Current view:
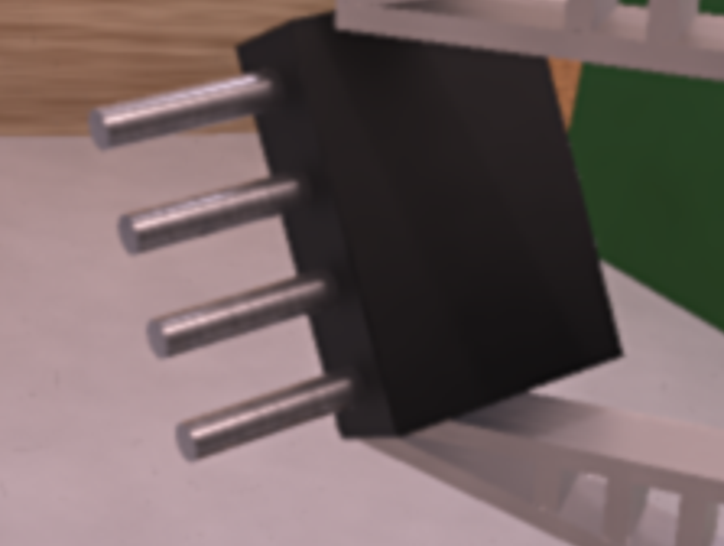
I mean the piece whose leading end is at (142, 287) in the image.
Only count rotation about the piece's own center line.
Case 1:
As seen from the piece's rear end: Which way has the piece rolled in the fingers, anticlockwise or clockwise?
clockwise
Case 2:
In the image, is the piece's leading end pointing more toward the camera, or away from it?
toward
